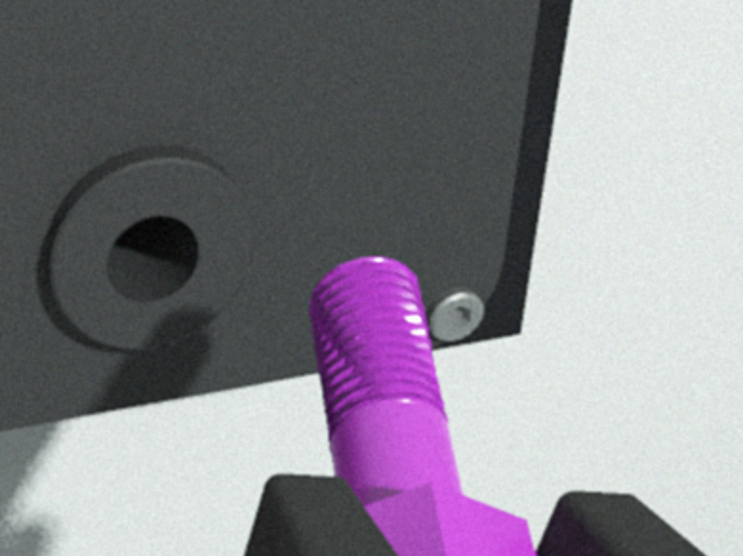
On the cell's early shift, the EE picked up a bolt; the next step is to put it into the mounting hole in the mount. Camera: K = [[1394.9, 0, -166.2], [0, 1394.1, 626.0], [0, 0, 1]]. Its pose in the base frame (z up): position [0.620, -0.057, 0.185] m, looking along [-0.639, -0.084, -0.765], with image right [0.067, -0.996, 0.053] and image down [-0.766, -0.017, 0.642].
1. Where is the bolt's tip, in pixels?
[362, 296]
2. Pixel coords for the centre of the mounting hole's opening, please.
[152, 259]
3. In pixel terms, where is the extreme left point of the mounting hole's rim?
[106, 260]
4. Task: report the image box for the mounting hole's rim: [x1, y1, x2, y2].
[106, 215, 198, 302]
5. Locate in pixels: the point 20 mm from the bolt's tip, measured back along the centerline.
[390, 447]
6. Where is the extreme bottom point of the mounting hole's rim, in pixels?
[146, 302]
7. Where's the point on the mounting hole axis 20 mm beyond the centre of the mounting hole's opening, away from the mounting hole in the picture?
[196, 344]
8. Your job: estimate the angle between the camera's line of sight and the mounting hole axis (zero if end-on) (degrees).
29.5
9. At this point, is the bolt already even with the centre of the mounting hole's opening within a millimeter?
No
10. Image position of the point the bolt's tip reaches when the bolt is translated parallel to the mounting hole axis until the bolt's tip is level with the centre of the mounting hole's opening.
[273, 176]
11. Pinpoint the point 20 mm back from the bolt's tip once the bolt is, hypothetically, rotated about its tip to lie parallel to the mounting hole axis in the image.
[444, 406]
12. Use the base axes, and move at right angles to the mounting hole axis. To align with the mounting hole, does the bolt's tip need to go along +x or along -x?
-x
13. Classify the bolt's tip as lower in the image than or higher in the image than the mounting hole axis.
Higher
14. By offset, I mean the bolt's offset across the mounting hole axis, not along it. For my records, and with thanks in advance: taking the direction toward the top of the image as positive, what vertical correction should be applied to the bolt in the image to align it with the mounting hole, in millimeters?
-9.5 mm
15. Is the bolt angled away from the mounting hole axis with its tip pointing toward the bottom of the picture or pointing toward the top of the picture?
Up
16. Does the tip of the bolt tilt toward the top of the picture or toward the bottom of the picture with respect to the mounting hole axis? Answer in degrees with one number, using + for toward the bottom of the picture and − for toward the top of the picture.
-13.1
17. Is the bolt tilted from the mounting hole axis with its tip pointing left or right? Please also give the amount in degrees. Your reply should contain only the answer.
9.1° right
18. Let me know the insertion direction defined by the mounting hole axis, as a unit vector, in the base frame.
[0.00, 0.00, -1.00]
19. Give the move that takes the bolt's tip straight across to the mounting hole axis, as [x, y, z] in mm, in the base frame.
[-10.3, 11.4, 0.0]
